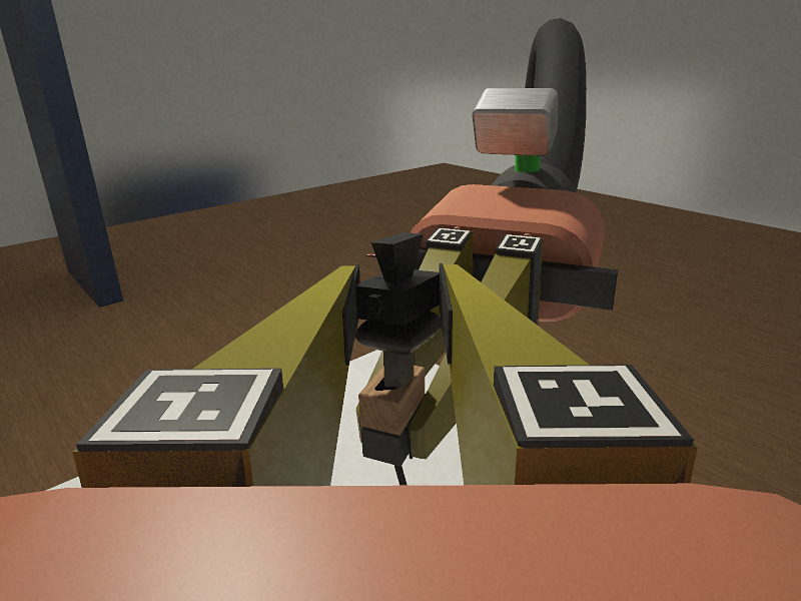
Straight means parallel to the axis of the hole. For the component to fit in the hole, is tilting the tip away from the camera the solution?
Yes
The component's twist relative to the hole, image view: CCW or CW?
CW
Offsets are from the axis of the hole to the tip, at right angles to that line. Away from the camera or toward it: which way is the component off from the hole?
toward
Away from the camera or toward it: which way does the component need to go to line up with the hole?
away
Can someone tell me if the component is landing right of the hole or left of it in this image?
It's landing right of it.
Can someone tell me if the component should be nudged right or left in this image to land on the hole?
It should be nudged left.
